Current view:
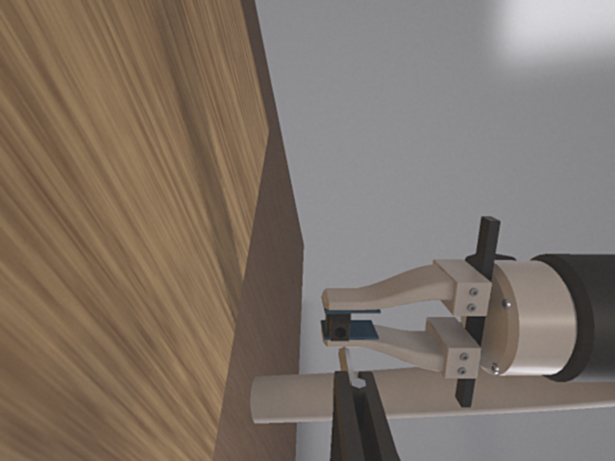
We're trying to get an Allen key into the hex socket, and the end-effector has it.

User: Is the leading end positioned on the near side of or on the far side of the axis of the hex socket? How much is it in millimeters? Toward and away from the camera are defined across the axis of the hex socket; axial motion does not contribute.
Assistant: 0 mm

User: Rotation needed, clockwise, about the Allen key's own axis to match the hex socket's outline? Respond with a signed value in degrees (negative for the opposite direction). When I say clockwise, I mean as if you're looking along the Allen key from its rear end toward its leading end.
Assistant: 0.0

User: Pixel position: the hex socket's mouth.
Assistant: (340, 332)

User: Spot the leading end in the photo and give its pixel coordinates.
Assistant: (343, 351)

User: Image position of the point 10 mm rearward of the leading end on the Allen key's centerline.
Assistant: (346, 364)

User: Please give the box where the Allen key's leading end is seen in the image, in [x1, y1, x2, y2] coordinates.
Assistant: [338, 346, 349, 356]

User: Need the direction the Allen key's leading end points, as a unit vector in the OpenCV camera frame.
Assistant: [-0.01, -0.28, 0.96]

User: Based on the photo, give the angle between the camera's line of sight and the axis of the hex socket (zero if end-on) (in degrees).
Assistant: 30.2°

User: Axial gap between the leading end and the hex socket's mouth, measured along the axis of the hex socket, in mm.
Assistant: 16 mm

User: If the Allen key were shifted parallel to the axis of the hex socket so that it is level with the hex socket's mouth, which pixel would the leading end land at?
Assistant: (340, 332)

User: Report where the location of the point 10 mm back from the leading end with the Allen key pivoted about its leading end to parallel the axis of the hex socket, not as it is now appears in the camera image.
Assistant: (346, 364)
